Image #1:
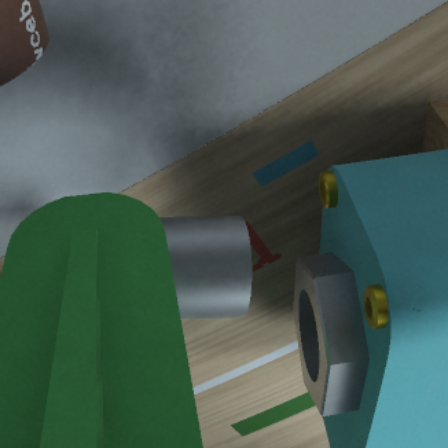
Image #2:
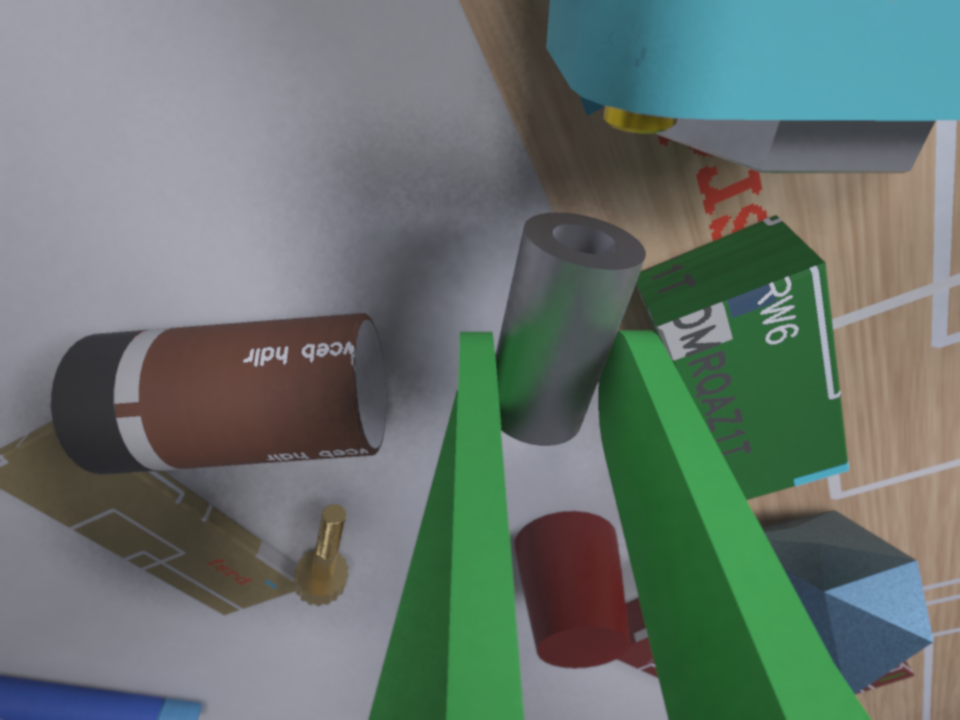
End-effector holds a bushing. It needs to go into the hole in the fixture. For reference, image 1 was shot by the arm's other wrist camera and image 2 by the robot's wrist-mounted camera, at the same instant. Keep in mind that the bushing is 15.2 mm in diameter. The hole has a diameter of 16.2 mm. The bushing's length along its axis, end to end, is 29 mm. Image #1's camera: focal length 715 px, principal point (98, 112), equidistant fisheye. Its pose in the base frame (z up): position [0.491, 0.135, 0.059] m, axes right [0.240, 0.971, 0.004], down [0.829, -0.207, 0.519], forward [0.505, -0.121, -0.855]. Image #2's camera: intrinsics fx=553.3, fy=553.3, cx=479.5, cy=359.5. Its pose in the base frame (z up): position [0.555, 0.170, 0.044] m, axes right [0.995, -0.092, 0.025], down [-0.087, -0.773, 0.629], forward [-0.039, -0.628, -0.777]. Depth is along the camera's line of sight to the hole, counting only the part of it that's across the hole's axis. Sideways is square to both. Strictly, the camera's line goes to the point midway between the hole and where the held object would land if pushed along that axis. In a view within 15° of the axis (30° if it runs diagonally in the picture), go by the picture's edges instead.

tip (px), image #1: (239, 266)
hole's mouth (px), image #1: (308, 335)
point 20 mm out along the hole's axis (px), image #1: (192, 351)
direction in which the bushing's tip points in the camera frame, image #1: [1.00, 0.00, 0.03]
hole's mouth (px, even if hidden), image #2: (777, 134)
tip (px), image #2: (584, 238)
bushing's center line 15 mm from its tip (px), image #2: (555, 337)
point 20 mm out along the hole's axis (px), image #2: (725, 288)
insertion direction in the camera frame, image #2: [0.01, -0.78, -0.63]
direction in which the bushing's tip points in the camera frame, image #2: [0.16, -0.78, -0.60]
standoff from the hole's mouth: 11.9 mm
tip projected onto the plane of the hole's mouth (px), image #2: (599, 138)
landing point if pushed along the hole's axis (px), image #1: (318, 255)

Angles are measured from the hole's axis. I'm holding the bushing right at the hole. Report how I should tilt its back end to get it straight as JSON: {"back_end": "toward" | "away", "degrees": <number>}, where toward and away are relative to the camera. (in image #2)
{"back_end": "away", "degrees": 4.3}

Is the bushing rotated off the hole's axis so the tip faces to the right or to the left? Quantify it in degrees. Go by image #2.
7.5° right

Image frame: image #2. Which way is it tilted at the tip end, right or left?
right

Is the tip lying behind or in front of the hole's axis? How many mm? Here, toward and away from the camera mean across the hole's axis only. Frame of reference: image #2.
9.0 mm in front

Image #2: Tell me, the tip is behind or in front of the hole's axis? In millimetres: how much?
9.0 mm in front

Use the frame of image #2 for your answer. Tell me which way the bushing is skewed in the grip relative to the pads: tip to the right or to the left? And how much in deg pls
8.6° right

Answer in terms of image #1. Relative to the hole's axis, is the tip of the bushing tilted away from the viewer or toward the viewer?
away

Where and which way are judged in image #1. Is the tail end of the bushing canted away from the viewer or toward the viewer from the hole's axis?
toward
